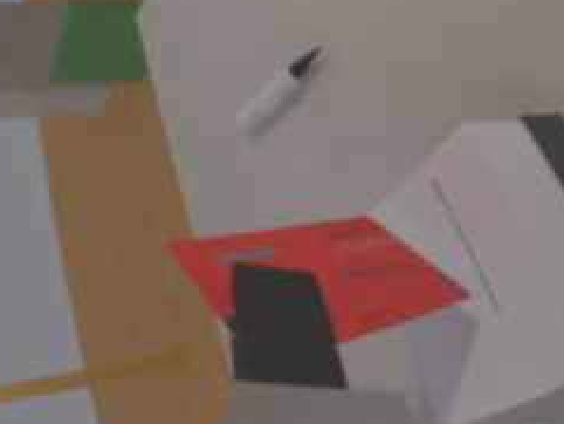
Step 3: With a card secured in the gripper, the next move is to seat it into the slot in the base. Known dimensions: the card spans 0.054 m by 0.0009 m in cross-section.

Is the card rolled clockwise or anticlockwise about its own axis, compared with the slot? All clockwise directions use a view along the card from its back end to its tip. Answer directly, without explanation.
Anticlockwise
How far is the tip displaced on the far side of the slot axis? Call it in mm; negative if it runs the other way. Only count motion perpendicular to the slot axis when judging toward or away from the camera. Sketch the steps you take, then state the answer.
Tip at (416,253), slot at (465,245)
Gap along the axis ≈ 12.4 mm
Pushed straight in, it lands at (438,247)
Its miss has a component of 26.5 px further from the camera
Scale that way ≈ 2.09 px/mm
Offset = 26.5 / 2.09 = 12.7 mm
Final answer: 12.7
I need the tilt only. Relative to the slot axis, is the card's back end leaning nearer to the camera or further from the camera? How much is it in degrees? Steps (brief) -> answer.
If it were straight, the card would be seen about 43° from end-on
It's seen about 41° from end-on
Its back end leans 43 - 41 = 2° nearer to the camera, so its tip points further from the camera
Final answer: Nearer, 2°
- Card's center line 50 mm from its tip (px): (310,277)
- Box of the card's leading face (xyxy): [370, 216, 469, 294]
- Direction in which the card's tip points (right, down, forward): [0.88, -0.04, 0.48]
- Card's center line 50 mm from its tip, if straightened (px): (306,281)
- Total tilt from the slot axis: 3°
